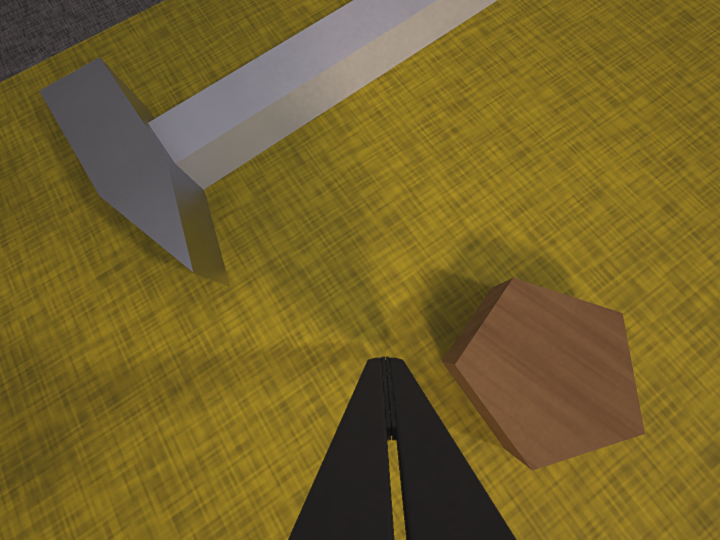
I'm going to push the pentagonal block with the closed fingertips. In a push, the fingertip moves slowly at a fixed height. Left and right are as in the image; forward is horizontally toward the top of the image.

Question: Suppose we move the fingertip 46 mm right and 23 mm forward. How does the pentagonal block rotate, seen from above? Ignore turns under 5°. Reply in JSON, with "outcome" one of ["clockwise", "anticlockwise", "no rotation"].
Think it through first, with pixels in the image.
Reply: The push goes from (385, 362) to (502, 298).
In the image, it goes mostly right.
The center of mass is at (536, 365).
The push's line passes above the center of mass.
Pushing right, above the center of mass, turns it clockwise.
Answer: {"outcome": "clockwise"}
